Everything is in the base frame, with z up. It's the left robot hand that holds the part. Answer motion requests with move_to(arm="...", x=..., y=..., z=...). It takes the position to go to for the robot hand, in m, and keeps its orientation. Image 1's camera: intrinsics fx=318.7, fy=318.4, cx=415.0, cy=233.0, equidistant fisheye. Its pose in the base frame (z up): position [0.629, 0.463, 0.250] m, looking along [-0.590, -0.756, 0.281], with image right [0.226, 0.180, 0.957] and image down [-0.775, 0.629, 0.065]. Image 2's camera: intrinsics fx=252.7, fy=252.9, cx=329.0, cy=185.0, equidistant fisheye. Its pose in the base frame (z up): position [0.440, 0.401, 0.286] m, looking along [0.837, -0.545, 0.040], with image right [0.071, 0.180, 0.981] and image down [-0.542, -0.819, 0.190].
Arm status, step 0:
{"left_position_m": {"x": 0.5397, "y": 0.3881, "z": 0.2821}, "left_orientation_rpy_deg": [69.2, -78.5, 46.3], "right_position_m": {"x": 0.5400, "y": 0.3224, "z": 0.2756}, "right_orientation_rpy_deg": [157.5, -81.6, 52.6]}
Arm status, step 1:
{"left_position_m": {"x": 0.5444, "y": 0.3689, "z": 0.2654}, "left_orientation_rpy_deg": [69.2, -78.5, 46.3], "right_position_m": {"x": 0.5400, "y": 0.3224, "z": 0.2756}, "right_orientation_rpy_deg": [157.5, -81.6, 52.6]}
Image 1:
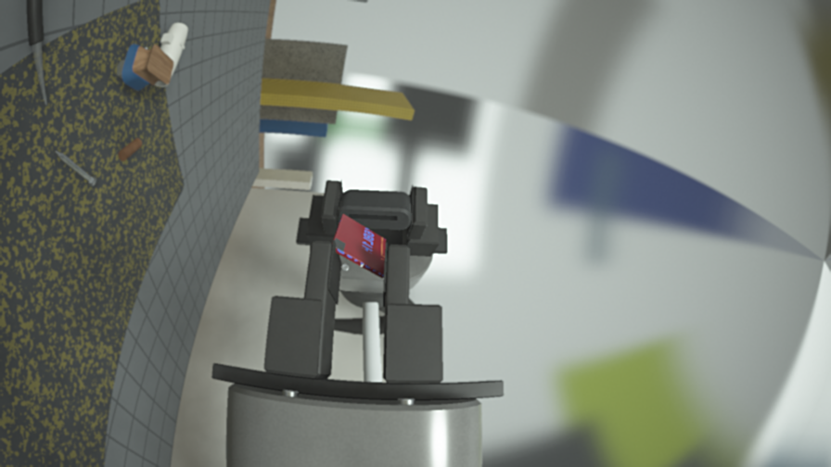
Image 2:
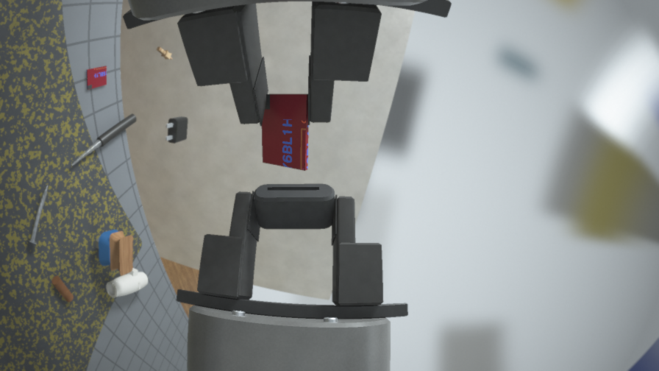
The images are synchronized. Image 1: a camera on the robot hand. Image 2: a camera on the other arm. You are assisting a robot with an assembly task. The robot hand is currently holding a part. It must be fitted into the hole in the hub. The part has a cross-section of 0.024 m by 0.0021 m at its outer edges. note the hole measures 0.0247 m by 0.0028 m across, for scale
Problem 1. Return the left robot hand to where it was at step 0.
move_to(arm="left", x=0.5397, y=0.3881, z=0.2821)
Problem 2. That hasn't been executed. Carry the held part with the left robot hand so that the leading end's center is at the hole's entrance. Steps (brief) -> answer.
Now at {"x": 0.5444, "y": 0.3689, "z": 0.2654}
Move by {"x": -0.0007, "y": -0.0107, "z": 0.0054}
x: 0.5444 - 0.0007 = 0.5437
y: 0.3689 - 0.0107 = 0.3582
z: 0.2654 + 0.0054 = 0.2708
Answer: move_to(arm="left", x=0.5437, y=0.3582, z=0.2708)
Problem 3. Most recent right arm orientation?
[157.5, -81.6, 52.6]
